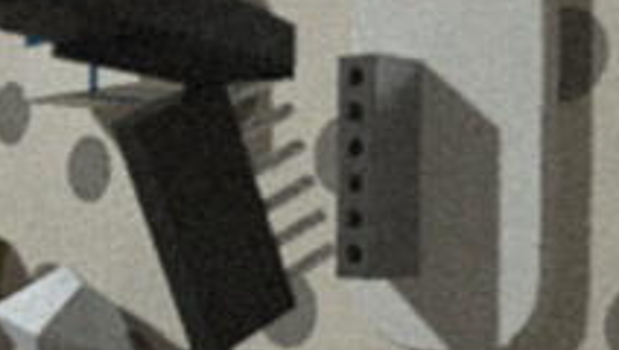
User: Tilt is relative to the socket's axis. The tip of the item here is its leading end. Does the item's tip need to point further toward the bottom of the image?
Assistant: Yes
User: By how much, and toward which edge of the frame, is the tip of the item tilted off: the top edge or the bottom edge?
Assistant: 25.0° toward the top edge
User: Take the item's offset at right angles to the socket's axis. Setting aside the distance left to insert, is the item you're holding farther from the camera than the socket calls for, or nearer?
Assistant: Nearer
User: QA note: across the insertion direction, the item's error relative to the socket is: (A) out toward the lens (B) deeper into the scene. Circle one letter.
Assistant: A
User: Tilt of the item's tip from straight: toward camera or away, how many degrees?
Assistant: Toward, 6.8°
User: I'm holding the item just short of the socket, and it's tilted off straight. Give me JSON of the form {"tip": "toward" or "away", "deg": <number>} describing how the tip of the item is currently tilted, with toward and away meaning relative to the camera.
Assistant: {"tip": "toward", "deg": 6.8}
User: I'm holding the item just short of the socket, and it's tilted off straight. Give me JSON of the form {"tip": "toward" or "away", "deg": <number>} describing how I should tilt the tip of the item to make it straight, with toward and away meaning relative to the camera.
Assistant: {"tip": "away", "deg": 6.8}
